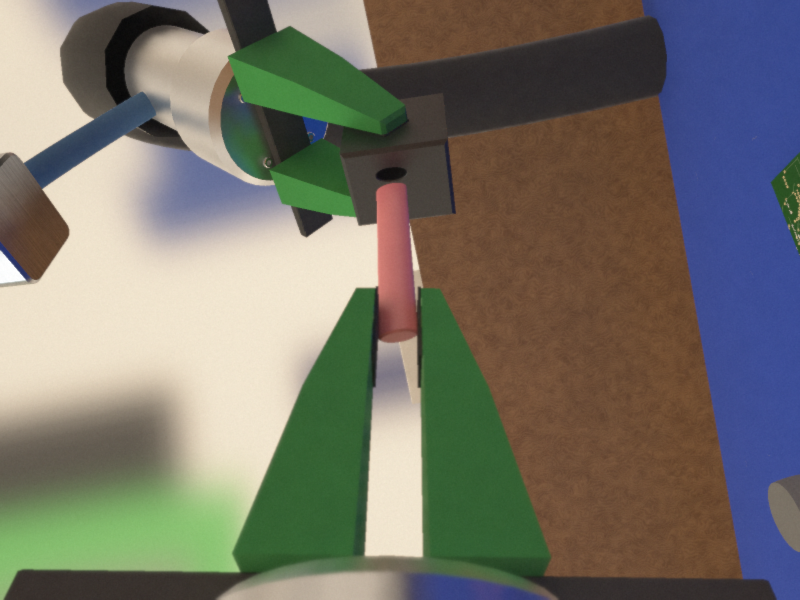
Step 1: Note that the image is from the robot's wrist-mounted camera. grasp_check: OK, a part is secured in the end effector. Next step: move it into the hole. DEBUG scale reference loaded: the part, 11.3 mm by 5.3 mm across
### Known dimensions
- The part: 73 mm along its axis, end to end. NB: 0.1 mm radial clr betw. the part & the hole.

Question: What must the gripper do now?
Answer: Swing the part's back end 2° left, pivoting on its tip. Twist it 4° clockwise, as seen from its back end. Move the part 1.7 mm to the near side. Then push it straight in.
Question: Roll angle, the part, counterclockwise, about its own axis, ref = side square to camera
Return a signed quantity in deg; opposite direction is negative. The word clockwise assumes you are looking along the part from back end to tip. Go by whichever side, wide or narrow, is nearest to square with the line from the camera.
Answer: 11
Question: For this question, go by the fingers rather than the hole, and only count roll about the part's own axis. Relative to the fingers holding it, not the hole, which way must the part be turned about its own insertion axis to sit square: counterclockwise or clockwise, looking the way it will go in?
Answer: Clockwise
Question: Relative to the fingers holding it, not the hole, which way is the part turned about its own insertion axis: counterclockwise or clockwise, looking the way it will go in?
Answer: Counterclockwise
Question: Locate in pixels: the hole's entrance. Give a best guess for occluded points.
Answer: (391, 174)
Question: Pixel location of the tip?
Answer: (391, 188)
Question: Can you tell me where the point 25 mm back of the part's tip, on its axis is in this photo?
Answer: (393, 230)
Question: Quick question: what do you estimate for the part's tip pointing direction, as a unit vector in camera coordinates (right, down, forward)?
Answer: [-0.04, -0.70, 0.71]
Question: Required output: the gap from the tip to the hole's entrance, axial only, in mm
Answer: 7.0 mm
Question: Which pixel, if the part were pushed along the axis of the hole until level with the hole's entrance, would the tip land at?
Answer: (391, 178)
